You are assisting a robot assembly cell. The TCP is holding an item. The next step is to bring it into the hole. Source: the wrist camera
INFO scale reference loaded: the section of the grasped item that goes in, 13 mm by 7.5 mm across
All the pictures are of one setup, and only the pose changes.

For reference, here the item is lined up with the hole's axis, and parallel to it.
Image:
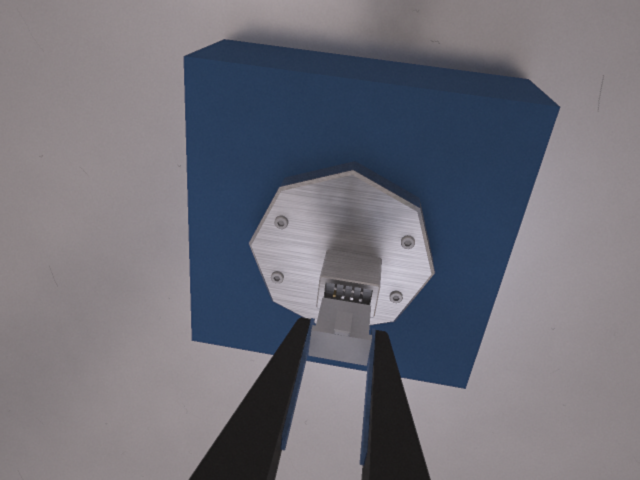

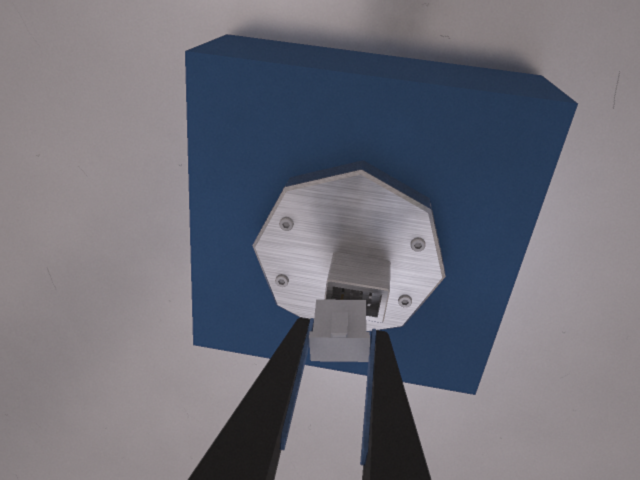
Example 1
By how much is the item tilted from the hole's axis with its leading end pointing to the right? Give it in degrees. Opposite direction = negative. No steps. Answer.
-5

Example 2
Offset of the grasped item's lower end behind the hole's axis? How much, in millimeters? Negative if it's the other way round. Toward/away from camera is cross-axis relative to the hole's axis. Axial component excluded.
1.7

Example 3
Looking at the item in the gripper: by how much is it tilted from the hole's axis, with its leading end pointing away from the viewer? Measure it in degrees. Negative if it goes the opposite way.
-4

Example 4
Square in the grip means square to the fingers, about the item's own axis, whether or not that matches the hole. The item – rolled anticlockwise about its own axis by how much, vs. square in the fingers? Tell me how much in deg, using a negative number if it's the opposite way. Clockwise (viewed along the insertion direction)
8

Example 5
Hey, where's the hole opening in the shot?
(355, 302)

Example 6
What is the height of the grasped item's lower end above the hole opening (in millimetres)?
2.1 mm
